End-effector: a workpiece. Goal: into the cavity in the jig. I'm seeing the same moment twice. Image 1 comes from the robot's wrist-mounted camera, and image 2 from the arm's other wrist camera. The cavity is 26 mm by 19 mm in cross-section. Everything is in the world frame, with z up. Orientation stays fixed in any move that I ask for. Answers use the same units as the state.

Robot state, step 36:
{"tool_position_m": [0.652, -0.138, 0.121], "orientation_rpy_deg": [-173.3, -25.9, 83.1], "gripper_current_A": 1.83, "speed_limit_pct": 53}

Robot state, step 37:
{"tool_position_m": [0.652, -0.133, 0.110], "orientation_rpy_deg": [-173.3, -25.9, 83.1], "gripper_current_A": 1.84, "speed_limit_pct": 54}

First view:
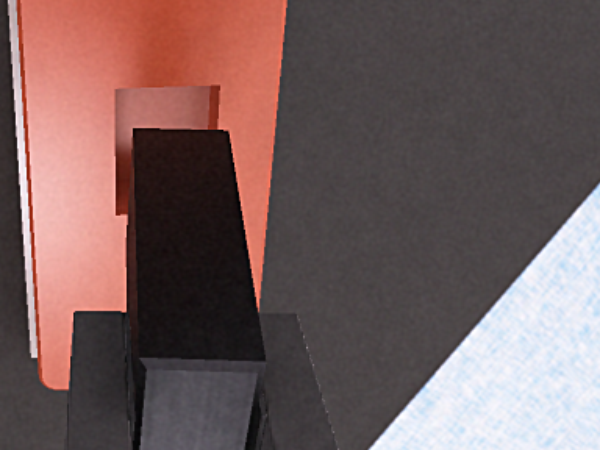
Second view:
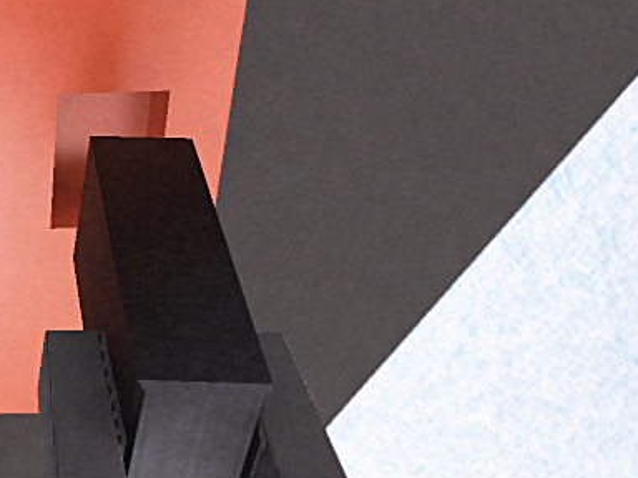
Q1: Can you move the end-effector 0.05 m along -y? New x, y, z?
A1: [0.652, -0.183, 0.110]
